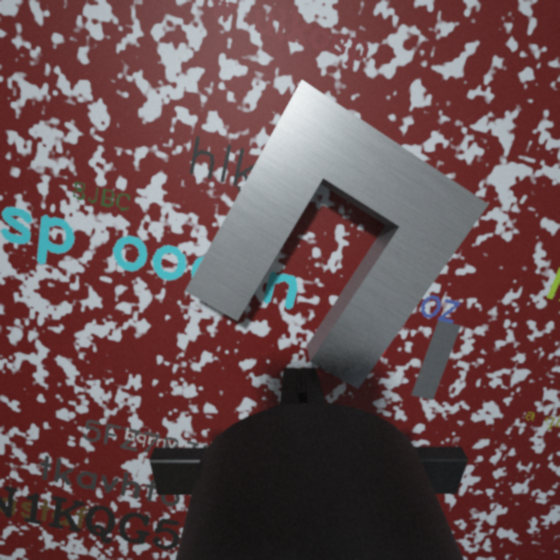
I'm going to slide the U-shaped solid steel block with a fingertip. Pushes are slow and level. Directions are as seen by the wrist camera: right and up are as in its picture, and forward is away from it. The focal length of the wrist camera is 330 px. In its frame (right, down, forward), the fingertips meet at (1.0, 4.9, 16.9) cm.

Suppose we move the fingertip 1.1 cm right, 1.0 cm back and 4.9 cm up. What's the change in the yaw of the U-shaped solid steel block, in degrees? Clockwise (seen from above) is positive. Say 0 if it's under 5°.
0

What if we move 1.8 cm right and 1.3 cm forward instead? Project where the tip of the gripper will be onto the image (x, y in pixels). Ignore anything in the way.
(330, 368)

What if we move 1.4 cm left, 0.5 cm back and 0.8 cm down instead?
(271, 395)

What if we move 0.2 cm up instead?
(299, 371)
